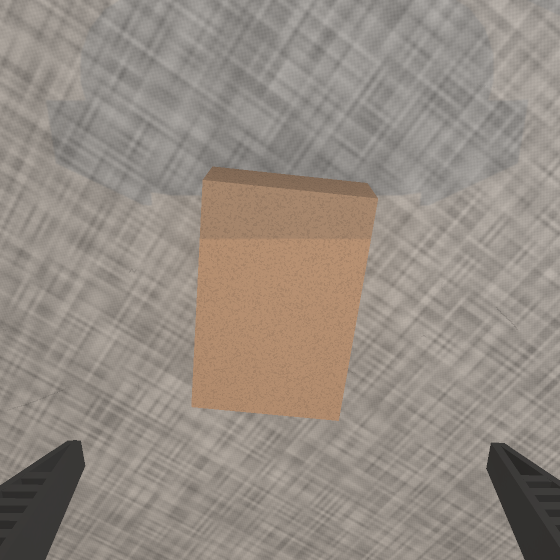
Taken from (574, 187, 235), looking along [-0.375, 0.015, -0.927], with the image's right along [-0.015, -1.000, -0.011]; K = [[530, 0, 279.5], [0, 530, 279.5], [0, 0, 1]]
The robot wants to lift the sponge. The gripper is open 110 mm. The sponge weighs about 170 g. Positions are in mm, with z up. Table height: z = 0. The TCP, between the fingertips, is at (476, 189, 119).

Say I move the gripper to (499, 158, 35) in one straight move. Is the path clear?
Yes

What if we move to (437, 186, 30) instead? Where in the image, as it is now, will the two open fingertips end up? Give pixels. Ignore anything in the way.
(171, 390) and (413, 391)

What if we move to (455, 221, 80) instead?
(41, 427) and (351, 428)
